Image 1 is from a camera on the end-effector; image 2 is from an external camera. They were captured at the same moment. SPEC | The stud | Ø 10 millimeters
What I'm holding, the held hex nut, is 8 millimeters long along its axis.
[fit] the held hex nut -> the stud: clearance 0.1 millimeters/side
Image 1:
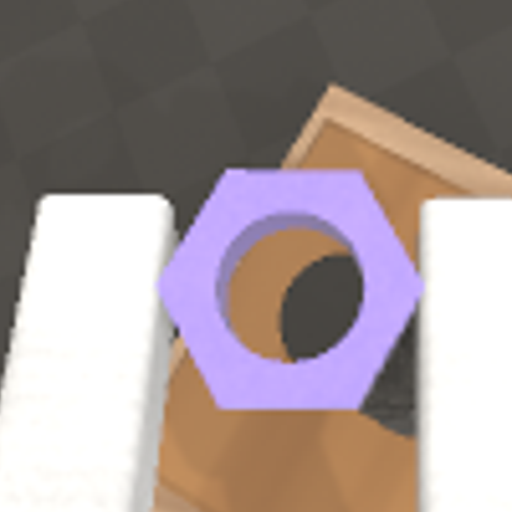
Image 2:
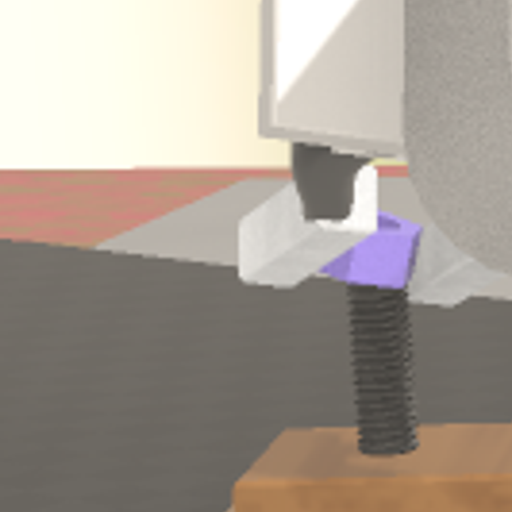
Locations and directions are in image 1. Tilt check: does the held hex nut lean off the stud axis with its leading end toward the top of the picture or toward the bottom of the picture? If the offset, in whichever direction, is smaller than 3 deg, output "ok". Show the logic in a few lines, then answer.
Leading end at [296, 298]
10 mm back along its center line: [289, 283]
If it were straight, that would be at [255, 264]
The difference has a component of 20.2 px toward the bottom of the picture
At about 14.49 px/mm, that's 20.2 / 14.49 = 1.4 mm
Its back end leans asin(1.4 / 10) = 8° that way, so its leading end points toward the top of the picture
Final answer: Up
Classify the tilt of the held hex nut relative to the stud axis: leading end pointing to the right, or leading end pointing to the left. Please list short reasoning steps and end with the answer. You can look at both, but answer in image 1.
Leading end at [296, 298]
10 mm back along its center line: [289, 283]
If it were straight, that would be at [255, 264]
The difference has a component of 32.6 px to the right
At about 14.12 px/mm, that's 32.6 / 14.12 = 2.3 mm
Its back end leans asin(2.3 / 10) = 13° that way, so its leading end points to the left
Final answer: Left
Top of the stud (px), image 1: [340, 314]
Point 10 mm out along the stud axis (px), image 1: [302, 282]
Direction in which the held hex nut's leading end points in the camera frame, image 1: [-0.01, 0.28, 0.96]
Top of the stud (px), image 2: [377, 284]
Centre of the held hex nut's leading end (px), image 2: [358, 271]
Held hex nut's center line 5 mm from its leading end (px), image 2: [364, 241]
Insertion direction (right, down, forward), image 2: [0.05, 0.98, 0.20]
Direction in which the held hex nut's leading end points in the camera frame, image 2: [-0.22, 0.95, 0.22]
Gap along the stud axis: 2.2 mm
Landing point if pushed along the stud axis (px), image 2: [359, 285]
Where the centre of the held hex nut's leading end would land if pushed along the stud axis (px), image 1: [304, 305]
